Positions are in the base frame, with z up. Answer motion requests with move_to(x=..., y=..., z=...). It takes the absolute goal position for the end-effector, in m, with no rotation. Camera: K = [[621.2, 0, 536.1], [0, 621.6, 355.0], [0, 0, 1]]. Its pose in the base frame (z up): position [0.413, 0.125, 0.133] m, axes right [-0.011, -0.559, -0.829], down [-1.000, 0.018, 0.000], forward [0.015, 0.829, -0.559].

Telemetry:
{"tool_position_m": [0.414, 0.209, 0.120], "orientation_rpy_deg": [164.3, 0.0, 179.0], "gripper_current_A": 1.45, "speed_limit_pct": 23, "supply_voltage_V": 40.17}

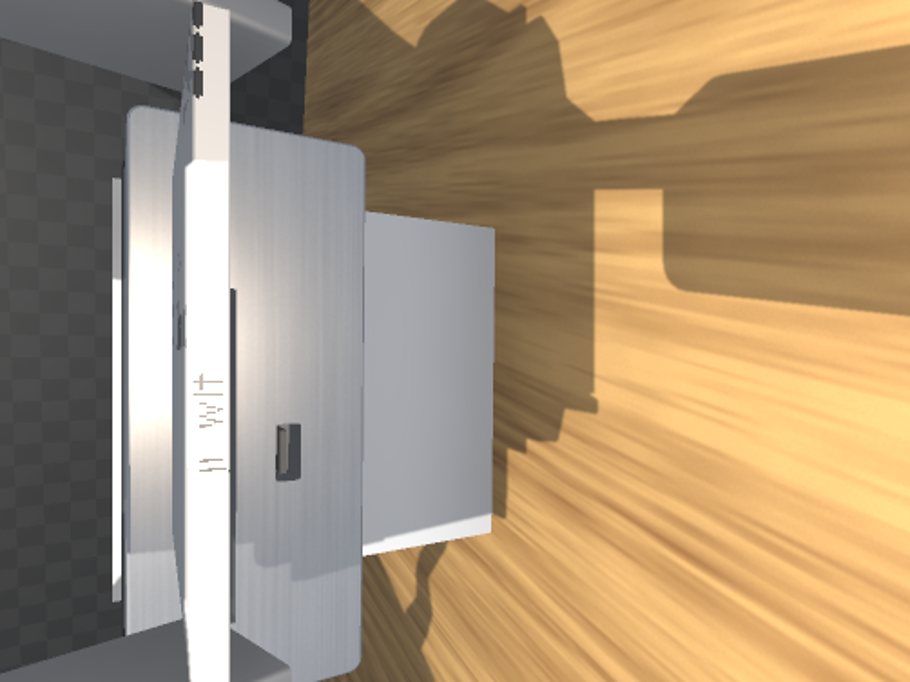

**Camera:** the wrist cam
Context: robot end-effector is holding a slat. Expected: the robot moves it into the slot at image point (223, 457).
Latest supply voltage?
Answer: 40.17 V
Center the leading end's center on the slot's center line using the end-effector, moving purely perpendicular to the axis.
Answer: move_to(x=0.392, y=0.210, z=0.112)
